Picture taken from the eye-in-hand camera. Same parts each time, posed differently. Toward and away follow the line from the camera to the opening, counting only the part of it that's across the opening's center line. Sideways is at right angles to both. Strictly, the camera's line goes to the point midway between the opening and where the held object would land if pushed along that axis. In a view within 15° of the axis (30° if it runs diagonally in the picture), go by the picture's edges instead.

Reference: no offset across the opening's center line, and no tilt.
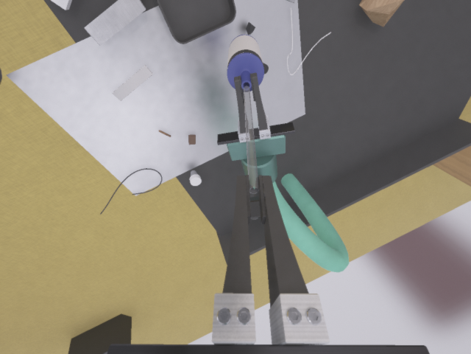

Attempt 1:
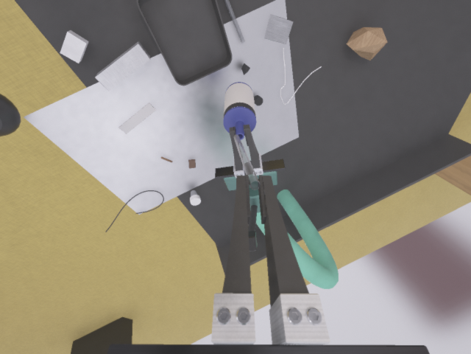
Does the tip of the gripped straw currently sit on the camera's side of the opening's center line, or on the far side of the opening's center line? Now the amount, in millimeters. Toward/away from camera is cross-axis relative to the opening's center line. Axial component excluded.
Camera's side, 2.0 mm
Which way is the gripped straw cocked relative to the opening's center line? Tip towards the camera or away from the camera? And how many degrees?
Away, 25°
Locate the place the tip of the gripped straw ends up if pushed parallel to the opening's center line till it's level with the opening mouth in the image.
(236, 135)
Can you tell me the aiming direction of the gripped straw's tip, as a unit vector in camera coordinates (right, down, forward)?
[-0.08, -0.39, 0.92]
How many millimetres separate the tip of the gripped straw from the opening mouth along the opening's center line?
3.9 mm

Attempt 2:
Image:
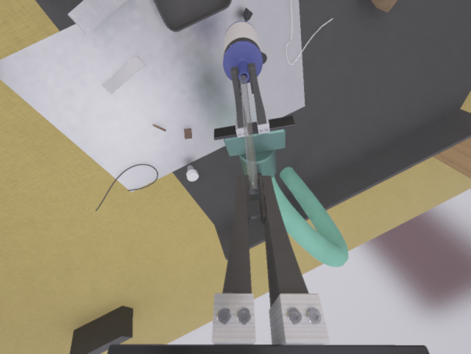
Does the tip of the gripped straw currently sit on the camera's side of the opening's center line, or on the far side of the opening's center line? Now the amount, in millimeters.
Far side, 1.1 mm
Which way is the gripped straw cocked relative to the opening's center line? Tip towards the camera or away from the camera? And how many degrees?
Towards, 3°
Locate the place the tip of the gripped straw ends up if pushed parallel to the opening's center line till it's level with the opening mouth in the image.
(243, 77)
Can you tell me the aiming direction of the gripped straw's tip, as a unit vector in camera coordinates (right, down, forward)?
[-0.03, -0.81, 0.59]
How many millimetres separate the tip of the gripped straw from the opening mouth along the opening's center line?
Hard to tell from this far: probably 0 to 6 mm. A closer look would help.

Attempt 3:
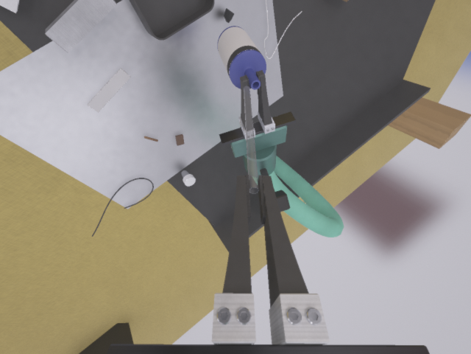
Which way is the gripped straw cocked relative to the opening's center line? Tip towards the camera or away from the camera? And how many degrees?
Away, 12°
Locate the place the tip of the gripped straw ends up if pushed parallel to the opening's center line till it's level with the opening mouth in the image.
(246, 88)
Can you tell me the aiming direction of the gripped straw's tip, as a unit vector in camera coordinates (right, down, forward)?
[0.00, -0.75, 0.66]
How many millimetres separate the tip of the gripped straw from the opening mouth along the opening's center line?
2.3 mm

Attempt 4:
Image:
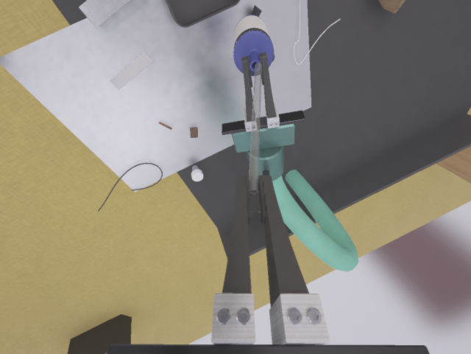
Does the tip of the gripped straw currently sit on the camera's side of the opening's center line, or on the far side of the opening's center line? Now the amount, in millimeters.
Camera's side, 1.8 mm
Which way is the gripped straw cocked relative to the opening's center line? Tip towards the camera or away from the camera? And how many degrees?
Towards, 9°
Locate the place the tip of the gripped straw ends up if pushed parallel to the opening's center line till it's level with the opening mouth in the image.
(257, 63)
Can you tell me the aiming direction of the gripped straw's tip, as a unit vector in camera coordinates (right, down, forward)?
[0.08, -0.86, 0.51]
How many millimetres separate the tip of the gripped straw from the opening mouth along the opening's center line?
Hard to tell from this far: probably 0 to 13 mm. A closer look would help.

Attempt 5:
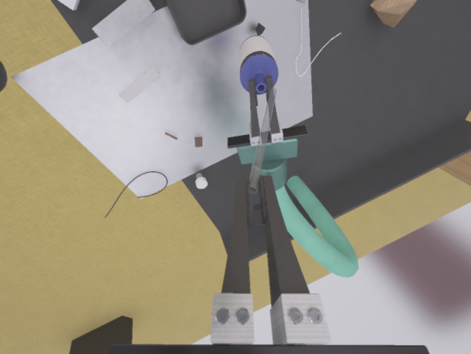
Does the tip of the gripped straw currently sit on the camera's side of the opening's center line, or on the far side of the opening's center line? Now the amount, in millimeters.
Far side, 6.8 mm
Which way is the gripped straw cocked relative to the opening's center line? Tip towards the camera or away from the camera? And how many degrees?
Away, 4°
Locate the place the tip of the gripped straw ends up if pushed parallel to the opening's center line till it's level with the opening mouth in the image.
(273, 89)
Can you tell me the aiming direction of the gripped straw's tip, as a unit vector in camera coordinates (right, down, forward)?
[0.22, -0.73, 0.65]
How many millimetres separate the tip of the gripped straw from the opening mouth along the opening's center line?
Hard to tell from this far: probably 0 to 8 mm. A closer look would help.

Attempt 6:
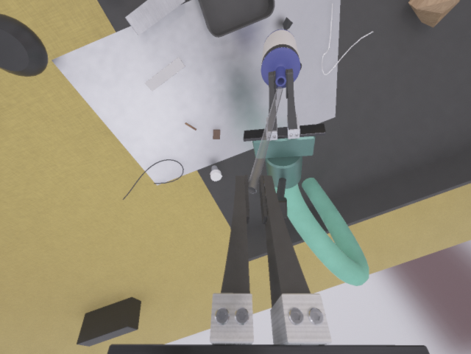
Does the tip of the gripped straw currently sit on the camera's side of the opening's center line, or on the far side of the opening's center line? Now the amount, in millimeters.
Far side, 5.7 mm
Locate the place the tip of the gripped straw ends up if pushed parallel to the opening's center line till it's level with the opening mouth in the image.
(279, 86)
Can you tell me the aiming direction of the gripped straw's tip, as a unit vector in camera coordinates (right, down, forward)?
[0.27, -0.73, 0.63]
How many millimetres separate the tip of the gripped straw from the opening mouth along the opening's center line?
Hard to tell from this far: probably 0 to 15 mm. A closer look would help.

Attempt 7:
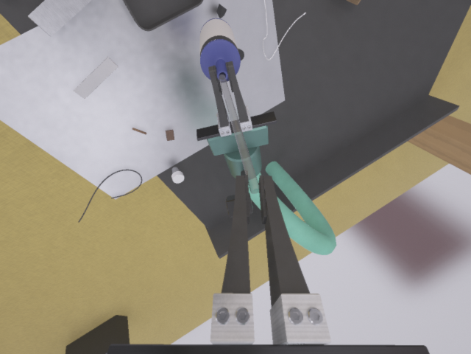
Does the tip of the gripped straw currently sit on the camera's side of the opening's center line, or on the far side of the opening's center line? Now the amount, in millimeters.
Far side, 1.0 mm
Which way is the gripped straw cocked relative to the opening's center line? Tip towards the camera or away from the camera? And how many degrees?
Towards, 3°
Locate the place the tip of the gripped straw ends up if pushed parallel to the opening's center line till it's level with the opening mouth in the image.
(221, 76)
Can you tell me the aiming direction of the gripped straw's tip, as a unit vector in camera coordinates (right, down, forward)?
[-0.19, -0.80, 0.57]
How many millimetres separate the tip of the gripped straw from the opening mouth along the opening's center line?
1.5 mm
